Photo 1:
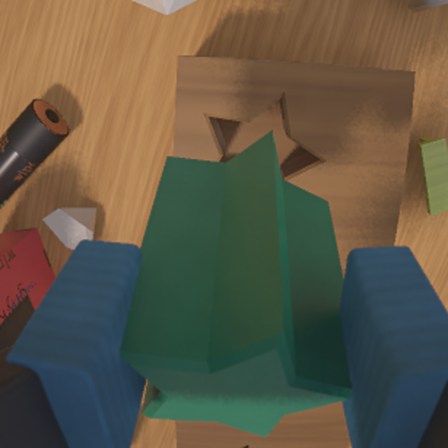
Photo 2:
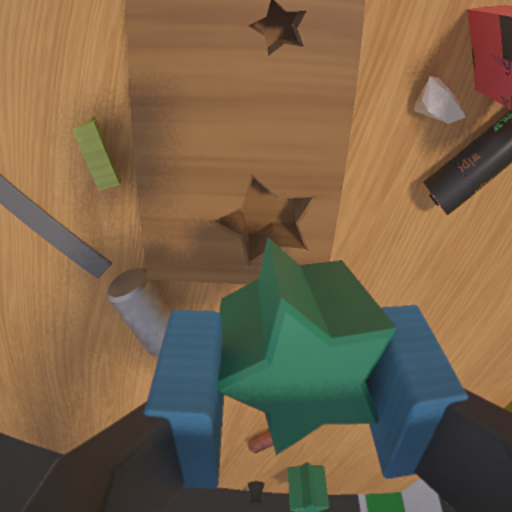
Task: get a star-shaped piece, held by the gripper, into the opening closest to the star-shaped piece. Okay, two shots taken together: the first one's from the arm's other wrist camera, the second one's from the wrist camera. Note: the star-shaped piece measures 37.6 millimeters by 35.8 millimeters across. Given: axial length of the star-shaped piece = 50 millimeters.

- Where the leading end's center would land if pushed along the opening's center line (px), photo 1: (243, 156)
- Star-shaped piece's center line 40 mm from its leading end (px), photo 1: (235, 349)
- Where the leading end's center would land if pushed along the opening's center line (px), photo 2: (279, 224)
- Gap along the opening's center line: 41.0 mm

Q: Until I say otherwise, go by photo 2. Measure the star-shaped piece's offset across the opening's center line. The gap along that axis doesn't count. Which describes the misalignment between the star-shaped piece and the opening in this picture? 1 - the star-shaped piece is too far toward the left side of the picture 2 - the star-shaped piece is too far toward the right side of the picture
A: 2

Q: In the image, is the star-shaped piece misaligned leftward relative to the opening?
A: No
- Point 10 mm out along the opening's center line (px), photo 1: (258, 164)

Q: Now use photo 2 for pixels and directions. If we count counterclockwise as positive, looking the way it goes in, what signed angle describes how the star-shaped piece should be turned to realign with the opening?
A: -2°
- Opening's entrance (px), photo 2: (267, 224)

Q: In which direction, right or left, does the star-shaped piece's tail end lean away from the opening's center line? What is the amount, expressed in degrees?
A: Right, 3°

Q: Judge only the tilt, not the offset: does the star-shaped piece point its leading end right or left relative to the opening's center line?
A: Left
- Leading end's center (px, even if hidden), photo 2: (287, 296)
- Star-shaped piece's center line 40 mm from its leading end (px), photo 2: (304, 363)
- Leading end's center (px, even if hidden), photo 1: (241, 197)
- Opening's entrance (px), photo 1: (258, 157)
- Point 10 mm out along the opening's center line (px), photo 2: (268, 239)

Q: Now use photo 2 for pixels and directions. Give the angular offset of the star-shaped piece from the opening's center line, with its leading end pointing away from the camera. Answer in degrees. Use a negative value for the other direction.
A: +21
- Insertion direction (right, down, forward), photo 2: [0.00, -0.47, 0.88]
